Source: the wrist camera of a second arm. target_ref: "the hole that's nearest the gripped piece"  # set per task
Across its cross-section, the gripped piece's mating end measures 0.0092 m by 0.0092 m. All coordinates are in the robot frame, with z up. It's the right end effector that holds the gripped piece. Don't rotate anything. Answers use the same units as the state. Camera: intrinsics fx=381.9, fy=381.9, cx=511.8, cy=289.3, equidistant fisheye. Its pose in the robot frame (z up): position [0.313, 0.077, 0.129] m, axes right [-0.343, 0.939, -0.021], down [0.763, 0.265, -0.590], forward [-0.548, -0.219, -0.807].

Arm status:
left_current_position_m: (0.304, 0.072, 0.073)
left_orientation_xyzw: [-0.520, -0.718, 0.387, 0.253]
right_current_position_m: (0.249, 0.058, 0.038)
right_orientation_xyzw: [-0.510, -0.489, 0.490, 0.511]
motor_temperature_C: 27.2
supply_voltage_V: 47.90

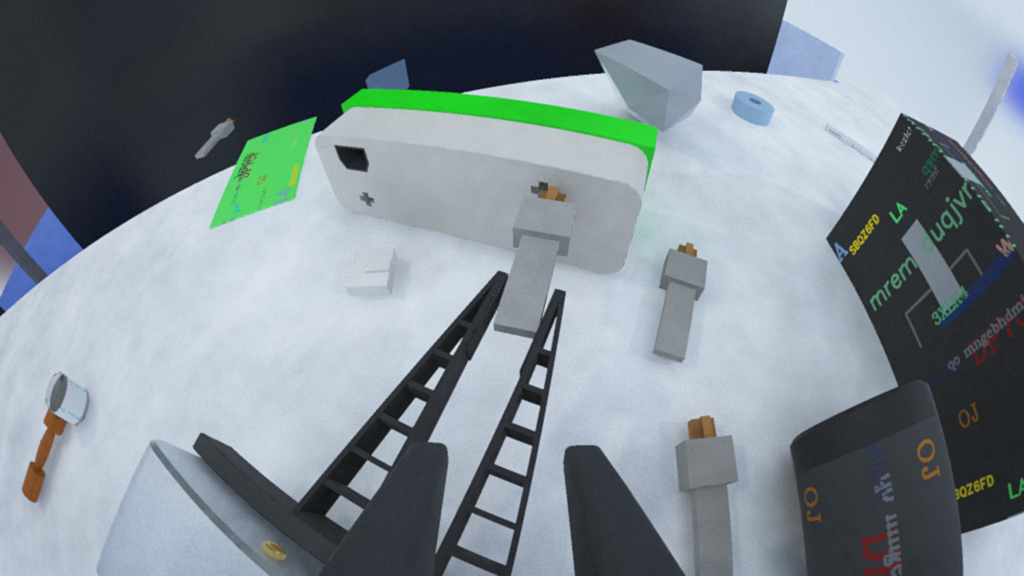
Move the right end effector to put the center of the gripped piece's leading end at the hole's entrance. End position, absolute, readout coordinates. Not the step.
(0.248, 0.054, 0.038)
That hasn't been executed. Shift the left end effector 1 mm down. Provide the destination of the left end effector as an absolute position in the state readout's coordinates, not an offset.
(0.304, 0.072, 0.072)
